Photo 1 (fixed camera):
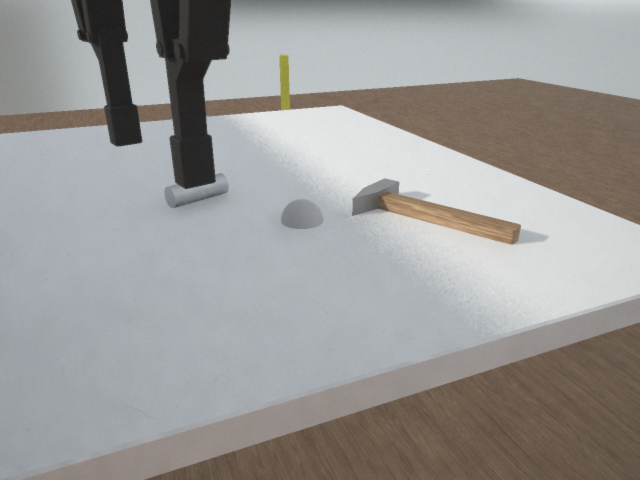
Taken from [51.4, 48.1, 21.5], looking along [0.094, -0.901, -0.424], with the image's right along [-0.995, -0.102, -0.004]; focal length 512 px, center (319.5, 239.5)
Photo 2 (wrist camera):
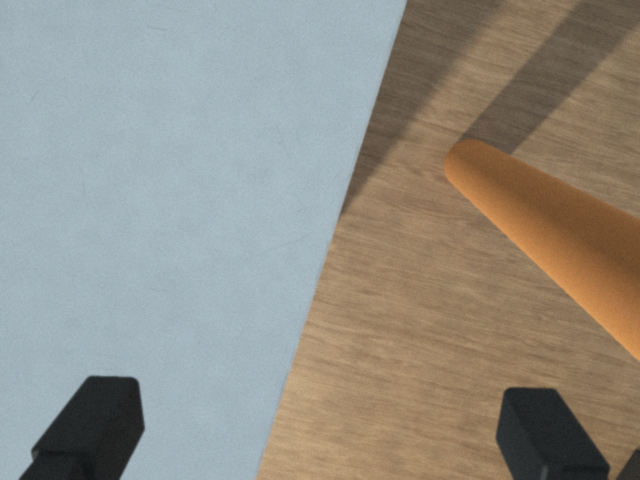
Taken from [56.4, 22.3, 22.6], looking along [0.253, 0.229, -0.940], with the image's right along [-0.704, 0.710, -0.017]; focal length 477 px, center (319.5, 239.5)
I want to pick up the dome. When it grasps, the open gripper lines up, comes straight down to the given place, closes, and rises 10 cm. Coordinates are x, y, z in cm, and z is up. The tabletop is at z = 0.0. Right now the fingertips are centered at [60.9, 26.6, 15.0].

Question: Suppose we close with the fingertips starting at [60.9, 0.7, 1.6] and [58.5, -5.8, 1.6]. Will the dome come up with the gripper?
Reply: No.
